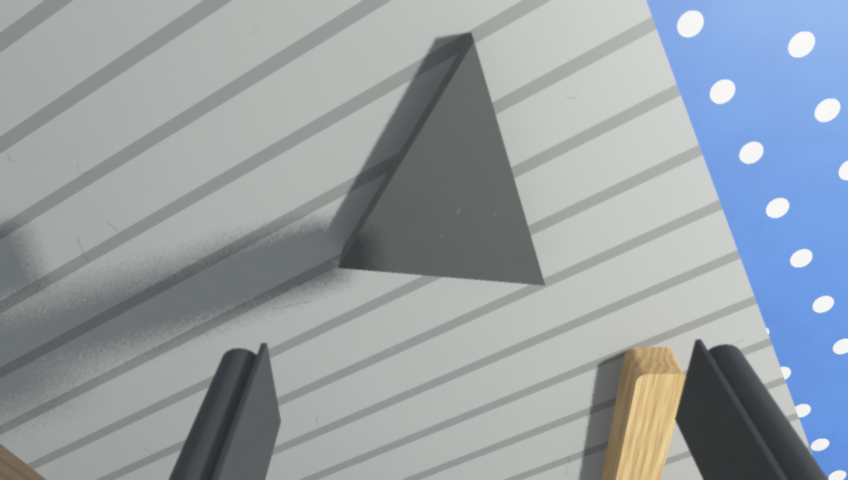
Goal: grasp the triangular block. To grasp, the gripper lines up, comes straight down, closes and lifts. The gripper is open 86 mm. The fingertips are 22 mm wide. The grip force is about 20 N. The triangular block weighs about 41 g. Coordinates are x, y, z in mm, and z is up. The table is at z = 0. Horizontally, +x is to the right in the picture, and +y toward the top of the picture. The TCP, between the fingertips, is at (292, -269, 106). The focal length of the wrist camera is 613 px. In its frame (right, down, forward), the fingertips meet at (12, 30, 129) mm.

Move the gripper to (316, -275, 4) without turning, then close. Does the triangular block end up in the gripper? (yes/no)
no
